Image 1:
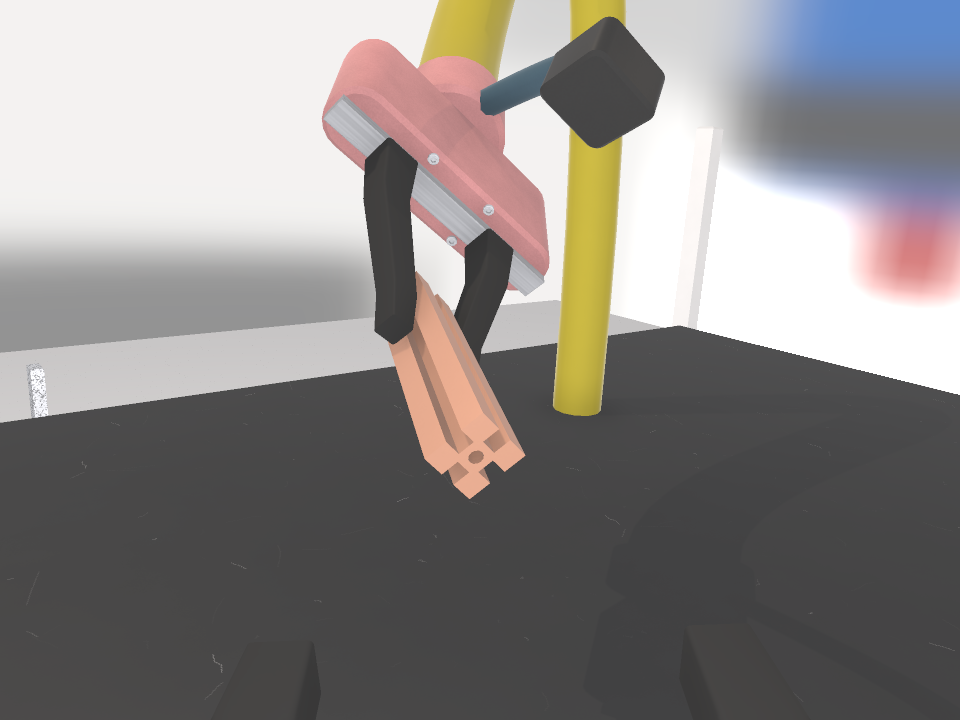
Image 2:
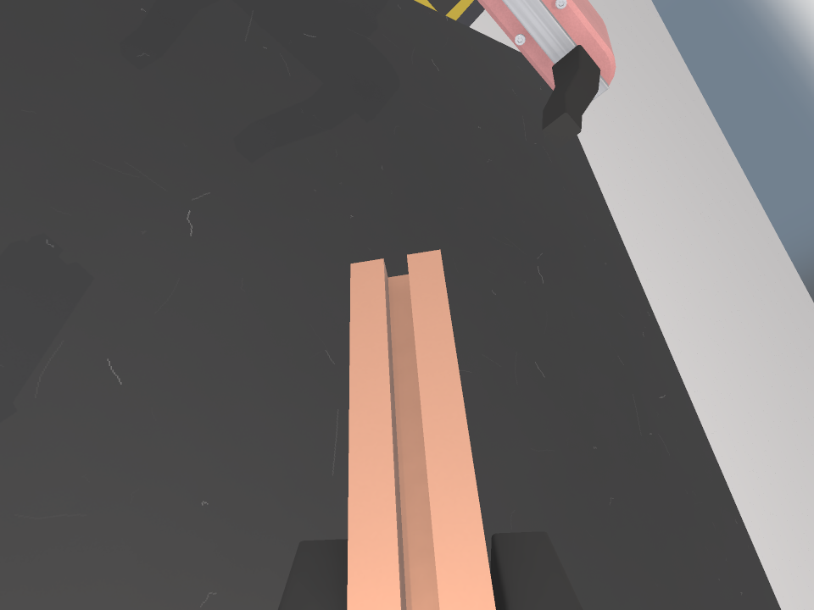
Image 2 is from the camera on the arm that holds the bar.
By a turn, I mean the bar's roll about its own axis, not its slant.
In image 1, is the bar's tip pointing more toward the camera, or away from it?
toward

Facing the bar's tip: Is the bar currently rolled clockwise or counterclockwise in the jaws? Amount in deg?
clockwise, 8 degrees
